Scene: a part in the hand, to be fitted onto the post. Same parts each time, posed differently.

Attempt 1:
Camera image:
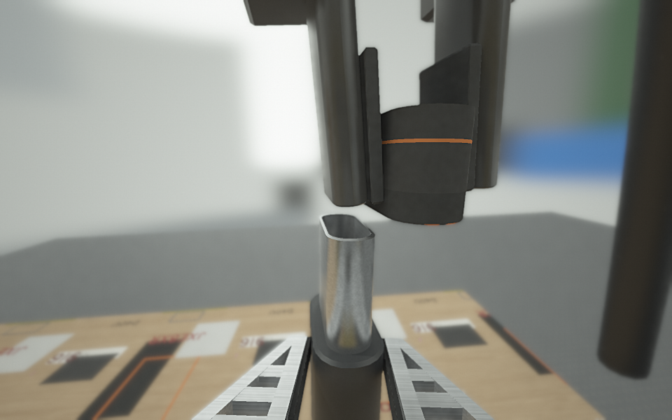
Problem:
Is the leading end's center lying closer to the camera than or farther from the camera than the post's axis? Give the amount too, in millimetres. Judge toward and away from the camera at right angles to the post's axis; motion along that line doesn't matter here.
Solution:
Farther, 2.8 mm
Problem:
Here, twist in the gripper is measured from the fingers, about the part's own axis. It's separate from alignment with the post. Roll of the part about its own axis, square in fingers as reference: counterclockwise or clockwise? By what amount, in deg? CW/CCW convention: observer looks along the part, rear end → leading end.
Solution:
Counterclockwise, 2 degrees
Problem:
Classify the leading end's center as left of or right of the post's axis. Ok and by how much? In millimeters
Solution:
Right, 12.3 mm
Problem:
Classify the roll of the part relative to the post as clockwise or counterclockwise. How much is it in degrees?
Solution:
Counterclockwise, 4 degrees
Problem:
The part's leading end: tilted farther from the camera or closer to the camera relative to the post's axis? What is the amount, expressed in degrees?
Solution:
0 degrees
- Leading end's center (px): [403, 209]

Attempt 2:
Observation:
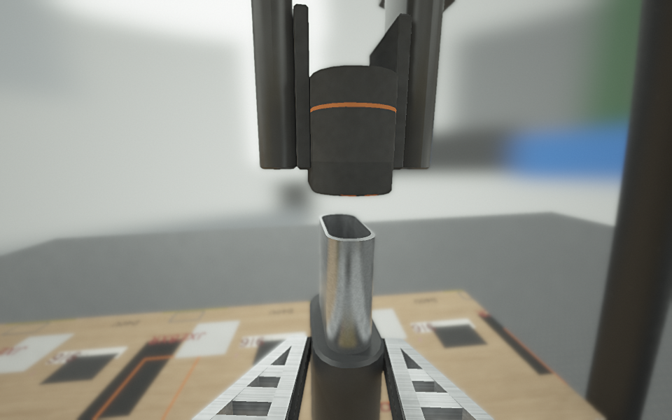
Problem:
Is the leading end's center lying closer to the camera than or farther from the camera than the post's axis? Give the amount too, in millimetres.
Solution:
0.0 mm
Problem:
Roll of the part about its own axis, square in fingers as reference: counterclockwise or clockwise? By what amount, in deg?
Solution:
0 degrees
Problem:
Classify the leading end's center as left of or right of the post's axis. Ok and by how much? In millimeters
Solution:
0.0 mm
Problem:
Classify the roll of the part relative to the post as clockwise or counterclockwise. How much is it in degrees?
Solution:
0 degrees
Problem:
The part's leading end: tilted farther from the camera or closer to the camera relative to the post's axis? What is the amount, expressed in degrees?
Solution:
0 degrees
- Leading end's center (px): [344, 186]

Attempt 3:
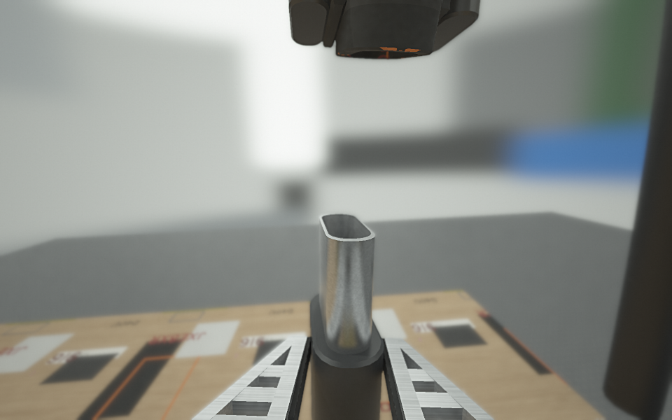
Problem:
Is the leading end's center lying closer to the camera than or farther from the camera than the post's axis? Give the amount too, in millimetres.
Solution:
Farther, 1.6 mm
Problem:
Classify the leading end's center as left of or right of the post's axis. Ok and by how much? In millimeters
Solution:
Right, 5.7 mm
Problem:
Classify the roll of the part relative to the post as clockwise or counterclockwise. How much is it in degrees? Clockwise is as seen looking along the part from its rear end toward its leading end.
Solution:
Clockwise, 2 degrees
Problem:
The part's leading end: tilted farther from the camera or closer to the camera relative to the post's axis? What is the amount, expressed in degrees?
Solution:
Farther, 16 degrees
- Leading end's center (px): [376, 56]

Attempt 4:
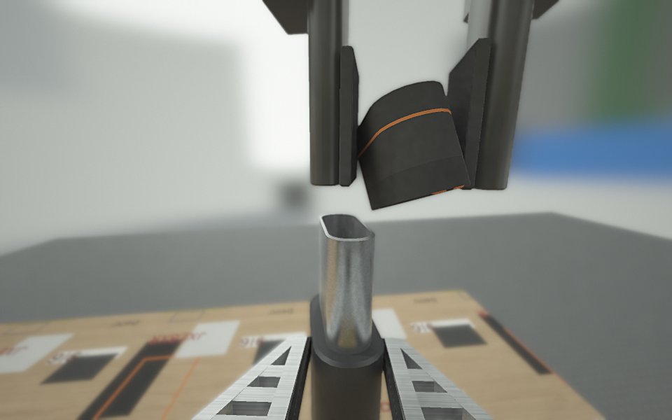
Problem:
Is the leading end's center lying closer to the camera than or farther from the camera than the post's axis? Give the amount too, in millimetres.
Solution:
Farther, 3.9 mm
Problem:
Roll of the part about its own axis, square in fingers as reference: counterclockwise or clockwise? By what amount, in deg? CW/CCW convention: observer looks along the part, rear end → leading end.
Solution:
Counterclockwise, 17 degrees
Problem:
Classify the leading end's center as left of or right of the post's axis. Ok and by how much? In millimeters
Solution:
Right, 14.2 mm
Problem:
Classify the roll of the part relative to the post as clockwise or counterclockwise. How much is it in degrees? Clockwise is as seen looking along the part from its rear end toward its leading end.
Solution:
Counterclockwise, 1 degree
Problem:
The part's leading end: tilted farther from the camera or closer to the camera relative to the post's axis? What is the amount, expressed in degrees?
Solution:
Closer, 12 degrees
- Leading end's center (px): [413, 200]

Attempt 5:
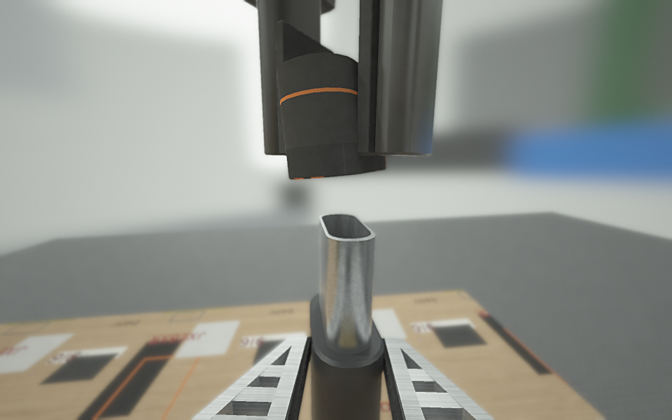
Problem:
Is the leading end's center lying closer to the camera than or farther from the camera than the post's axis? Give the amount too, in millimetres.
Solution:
Farther, 2.0 mm
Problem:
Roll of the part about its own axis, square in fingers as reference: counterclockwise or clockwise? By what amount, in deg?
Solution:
Counterclockwise, 7 degrees
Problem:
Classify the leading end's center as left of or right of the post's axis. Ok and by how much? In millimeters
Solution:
Left, 0.3 mm
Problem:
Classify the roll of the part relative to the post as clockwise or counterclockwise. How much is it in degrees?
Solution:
Clockwise, 36 degrees
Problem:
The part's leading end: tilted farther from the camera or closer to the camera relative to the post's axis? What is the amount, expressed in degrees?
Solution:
Closer, 2 degrees
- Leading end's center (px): [342, 174]

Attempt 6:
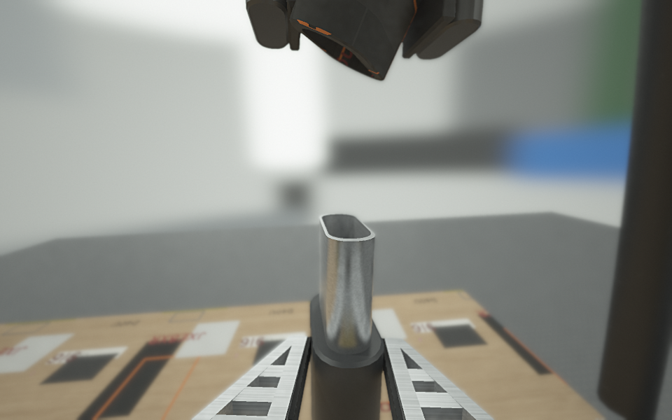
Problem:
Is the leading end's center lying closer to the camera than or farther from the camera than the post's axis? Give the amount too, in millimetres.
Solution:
Farther, 1.7 mm
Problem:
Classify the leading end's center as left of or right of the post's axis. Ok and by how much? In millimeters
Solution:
Left, 0.5 mm
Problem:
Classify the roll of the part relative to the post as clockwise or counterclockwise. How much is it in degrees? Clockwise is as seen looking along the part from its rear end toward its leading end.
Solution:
Clockwise, 30 degrees
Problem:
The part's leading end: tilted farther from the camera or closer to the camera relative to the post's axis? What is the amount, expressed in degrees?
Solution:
Farther, 11 degrees
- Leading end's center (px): [343, 57]

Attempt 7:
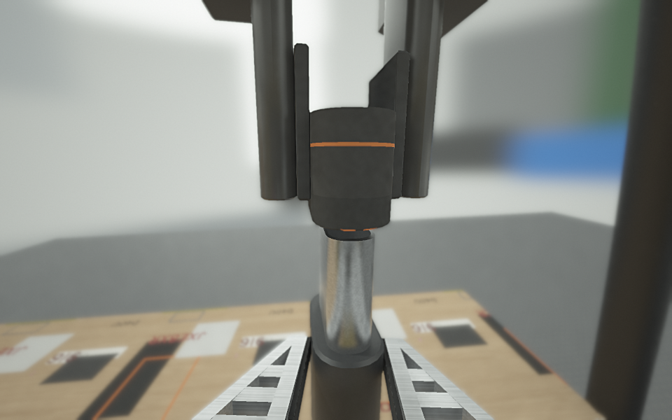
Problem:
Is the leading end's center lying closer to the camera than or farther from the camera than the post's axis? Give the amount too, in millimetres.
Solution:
0.0 mm
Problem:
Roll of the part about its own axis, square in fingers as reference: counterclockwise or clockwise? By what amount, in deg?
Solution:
0 degrees
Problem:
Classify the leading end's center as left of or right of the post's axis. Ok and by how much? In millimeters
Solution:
0.0 mm
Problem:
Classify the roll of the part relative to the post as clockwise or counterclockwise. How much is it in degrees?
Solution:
0 degrees
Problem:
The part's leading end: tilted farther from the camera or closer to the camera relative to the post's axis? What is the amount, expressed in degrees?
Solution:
0 degrees
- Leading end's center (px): [343, 212]

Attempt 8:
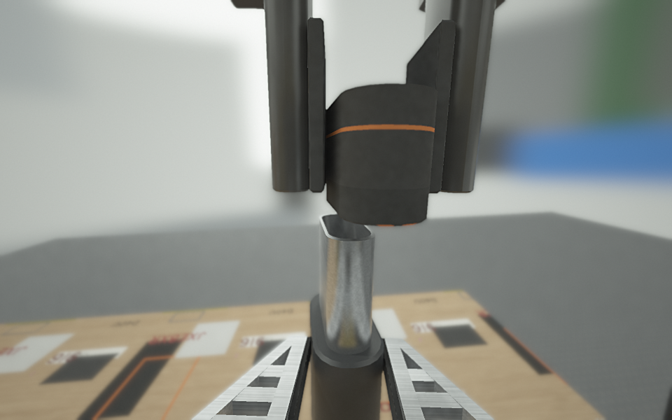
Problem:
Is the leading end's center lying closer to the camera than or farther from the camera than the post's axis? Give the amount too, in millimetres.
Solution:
Closer, 4.1 mm
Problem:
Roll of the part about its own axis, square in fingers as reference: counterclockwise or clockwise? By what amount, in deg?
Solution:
Counterclockwise, 10 degrees
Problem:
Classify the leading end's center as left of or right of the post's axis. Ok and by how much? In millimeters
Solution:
Right, 4.9 mm
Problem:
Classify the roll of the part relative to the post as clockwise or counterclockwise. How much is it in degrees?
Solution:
Counterclockwise, 2 degrees
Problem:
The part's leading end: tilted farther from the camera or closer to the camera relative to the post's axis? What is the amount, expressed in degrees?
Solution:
0 degrees
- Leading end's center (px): [368, 207]
